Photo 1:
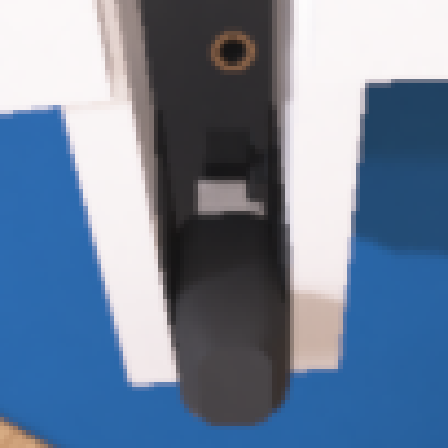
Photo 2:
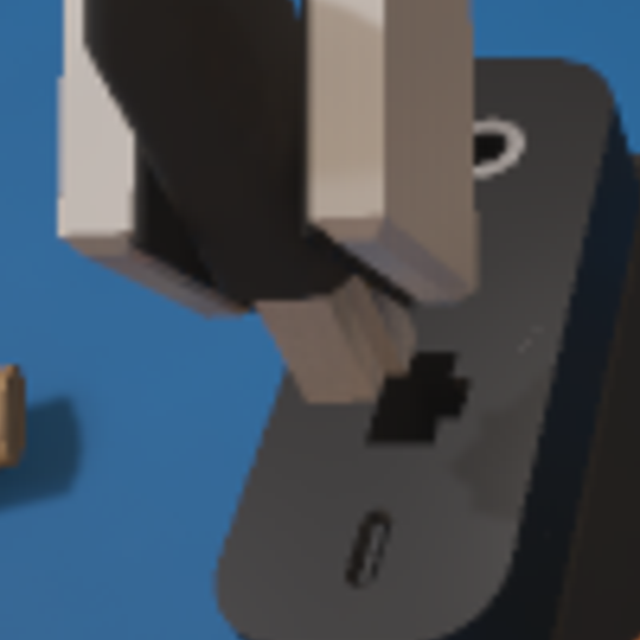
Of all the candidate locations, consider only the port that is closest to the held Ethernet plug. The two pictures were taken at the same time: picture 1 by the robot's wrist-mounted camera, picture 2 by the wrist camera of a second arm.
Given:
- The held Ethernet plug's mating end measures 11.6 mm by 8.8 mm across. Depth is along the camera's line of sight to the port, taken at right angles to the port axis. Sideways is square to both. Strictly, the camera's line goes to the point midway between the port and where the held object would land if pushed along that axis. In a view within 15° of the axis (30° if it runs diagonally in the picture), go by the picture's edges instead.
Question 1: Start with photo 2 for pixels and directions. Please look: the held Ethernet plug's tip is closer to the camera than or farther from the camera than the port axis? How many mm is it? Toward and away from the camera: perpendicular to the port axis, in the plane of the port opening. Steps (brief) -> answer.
Photo 2: tip at [356, 359], port at [412, 397]
Photo 1: tip at [222, 219], port at [229, 167]
Let g be the gap along the axis, d the offset away from photo 2's camera, and s the offset to the right in photo 2
s ≈ -2.9 mm
In photo 2 it looks 5.6 mm out along the axis: 0.67 g + 0.74 d + 0.01 s = 5.6
In photo 1 it looks 7.4 mm out along the axis: 0.43 g - 0.79 d - 0.44 s = 7.4
Solving: g = 10.6 mm, d = -2.0 mm
=> closer, 2.0 mm

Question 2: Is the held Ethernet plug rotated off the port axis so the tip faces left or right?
left

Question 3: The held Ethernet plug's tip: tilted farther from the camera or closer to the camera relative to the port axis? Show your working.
Tip at [356, 359]
30 mm back along its center line: [236, 111]
If it were straight, that would be at [226, 133]
The difference has a component of 17.9 px farther from the camera
At about 7.87 px/mm, that's 17.9 / 7.87 = 2.3 mm
Its tail end leans asin(2.3 / 30) = 4° that way, so its tip points closer to the camera
=> closer

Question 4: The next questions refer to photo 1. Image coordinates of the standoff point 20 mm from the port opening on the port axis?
[234, 230]

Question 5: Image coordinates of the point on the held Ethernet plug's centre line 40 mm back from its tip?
[233, 357]

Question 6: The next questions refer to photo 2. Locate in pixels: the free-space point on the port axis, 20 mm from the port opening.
[343, 269]

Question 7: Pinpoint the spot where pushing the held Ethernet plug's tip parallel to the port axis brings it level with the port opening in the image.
[393, 422]

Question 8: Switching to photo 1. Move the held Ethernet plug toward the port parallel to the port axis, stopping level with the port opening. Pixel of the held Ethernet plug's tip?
[220, 186]

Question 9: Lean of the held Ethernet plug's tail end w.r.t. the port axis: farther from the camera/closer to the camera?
closer

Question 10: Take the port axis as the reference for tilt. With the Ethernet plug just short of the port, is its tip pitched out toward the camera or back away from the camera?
Back away from the camera

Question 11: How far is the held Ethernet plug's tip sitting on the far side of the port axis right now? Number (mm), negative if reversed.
+3.1

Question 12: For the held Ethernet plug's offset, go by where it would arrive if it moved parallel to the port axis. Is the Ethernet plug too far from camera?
Yes
